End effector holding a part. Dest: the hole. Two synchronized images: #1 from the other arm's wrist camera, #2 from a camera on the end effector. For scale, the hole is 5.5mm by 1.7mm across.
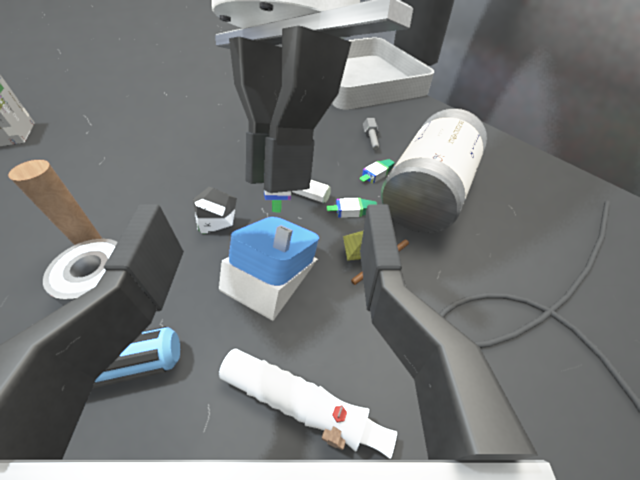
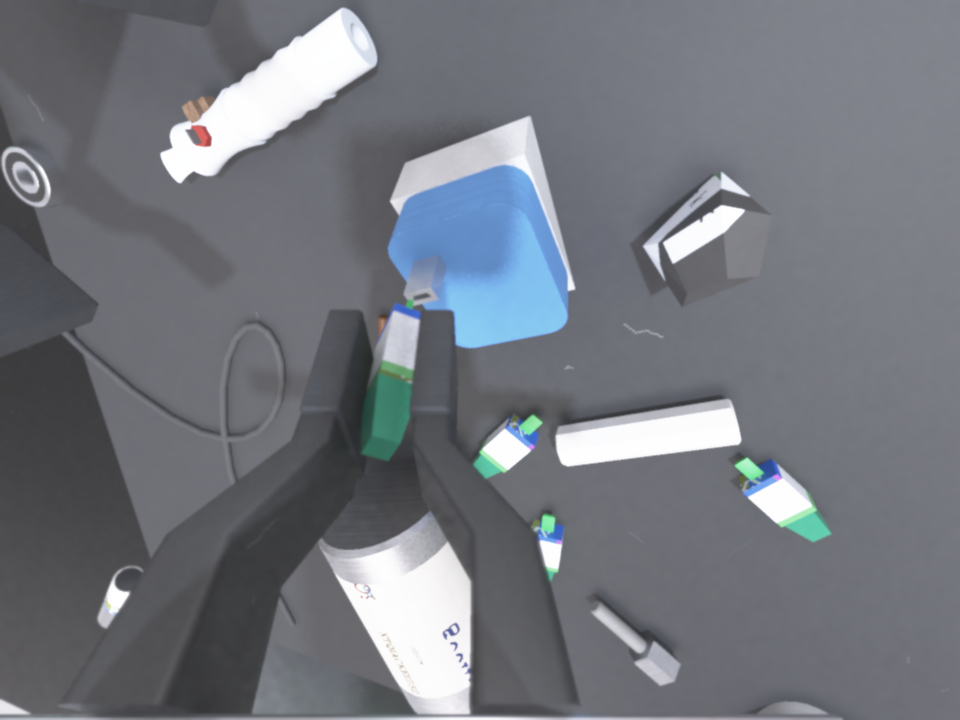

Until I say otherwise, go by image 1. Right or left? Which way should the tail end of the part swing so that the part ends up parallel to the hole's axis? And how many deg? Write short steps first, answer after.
Leading end at (276, 211)
10 mm back along its center line: (277, 194)
If it were straight, that would be at (279, 194)
The difference has a component of 2.4 px left
At about 1.9 px/mm, that's 2.4 / 1.9 = 1.3 mm
Its tail end leans asin(1.3 / 10) = 7° that way, so its leading end points right
Final answer: right, 7°
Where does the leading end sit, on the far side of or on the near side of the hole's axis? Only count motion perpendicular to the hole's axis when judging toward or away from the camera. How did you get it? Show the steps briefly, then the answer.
Image 1: leading end at (276, 211), hole at (284, 228)
Image 2: leading end at (408, 306), hole at (421, 297)
Let g be the gap along the axis, d the offset away from image 1's camera, and s the offset to the right in image 1
s ≈ -6.2 mm
In image 1 it looks 8.1 mm out along the axis: 0.91 g + 0.42 d + 0.01 s = 8.1
In image 2 it looks -2.4 mm across the axis (right is positive): 0.93 d - 0.36 s = -2.4
Solving: g = 11.3 mm, d = -5.0 mm
Final answer: near side
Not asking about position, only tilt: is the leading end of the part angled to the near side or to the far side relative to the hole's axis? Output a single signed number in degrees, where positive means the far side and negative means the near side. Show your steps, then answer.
If it were straight, the part would be seen about 68° from end-on
It's seen about 69° from end-on
Its tail end leans 69 - 68 = 1° to the far side, so its leading end points to the near side
Final answer: -1
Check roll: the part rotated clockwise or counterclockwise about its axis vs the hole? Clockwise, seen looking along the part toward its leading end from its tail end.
counterclockwise
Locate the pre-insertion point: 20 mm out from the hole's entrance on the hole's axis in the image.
(291, 196)
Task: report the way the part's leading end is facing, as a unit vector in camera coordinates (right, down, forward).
[-0.10, 0.90, 0.42]
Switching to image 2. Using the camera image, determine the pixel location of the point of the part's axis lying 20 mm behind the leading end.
(396, 367)
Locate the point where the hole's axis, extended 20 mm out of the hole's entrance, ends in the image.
(405, 354)
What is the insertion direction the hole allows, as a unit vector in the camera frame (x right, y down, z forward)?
[0.12, -0.78, 0.61]
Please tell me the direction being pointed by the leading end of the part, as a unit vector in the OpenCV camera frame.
[0.03, -0.73, 0.69]
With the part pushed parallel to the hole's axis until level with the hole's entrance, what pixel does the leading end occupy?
(417, 274)
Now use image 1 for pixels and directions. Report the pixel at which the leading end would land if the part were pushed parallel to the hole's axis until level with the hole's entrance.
(273, 230)
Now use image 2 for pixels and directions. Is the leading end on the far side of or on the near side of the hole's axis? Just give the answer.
near side
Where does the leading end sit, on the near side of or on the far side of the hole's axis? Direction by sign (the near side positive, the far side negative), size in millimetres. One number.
+7.6
